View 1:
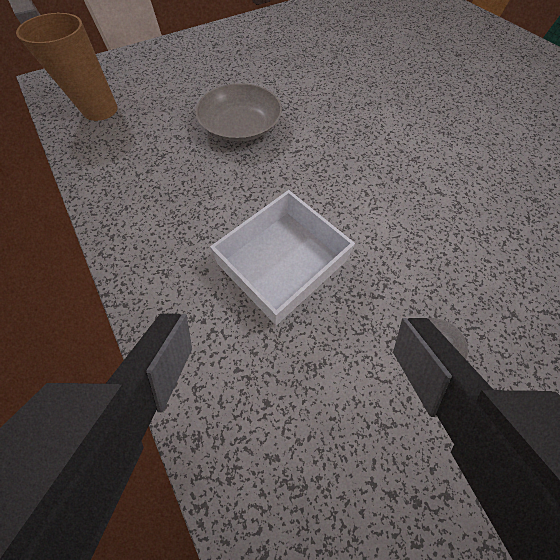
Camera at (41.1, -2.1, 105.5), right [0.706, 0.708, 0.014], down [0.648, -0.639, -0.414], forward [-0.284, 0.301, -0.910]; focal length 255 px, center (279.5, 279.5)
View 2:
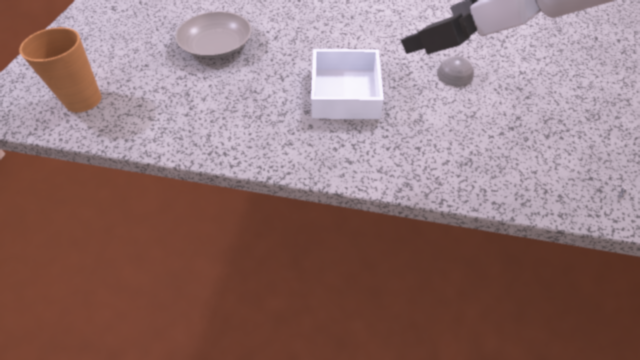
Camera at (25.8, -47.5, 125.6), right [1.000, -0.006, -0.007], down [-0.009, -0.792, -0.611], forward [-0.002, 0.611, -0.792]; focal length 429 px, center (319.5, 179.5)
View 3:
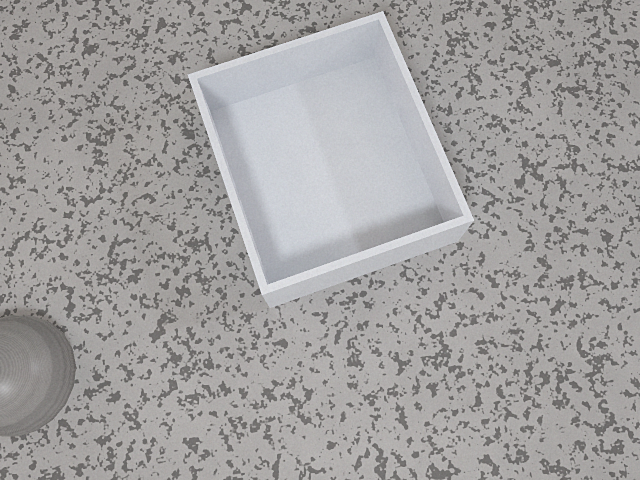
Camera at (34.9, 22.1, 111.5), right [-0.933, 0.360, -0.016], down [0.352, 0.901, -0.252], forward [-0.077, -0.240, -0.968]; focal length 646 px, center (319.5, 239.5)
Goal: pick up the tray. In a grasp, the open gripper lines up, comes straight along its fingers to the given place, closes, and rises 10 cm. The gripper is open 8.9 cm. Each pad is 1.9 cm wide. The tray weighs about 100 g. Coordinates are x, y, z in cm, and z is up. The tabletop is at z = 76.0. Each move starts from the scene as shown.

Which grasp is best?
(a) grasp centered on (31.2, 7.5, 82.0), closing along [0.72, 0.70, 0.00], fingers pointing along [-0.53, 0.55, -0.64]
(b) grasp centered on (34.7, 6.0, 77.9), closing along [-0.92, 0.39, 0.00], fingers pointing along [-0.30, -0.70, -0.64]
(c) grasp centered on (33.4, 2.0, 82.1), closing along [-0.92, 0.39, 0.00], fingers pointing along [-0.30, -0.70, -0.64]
(b)

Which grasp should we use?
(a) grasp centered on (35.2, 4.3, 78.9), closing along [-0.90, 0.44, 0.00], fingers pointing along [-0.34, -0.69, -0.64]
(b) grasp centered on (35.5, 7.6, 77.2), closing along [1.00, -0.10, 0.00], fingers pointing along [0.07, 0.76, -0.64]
(a)

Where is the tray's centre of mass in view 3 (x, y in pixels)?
(326, 164)

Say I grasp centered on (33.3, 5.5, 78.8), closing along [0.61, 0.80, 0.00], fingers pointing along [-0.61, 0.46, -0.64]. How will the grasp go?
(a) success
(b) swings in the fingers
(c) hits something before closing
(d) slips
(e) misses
c

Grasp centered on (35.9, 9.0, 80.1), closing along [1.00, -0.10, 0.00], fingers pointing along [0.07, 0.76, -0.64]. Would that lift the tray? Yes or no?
Yes

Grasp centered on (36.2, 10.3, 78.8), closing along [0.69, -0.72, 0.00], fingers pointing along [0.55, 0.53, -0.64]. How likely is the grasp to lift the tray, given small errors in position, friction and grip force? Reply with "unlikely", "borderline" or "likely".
likely
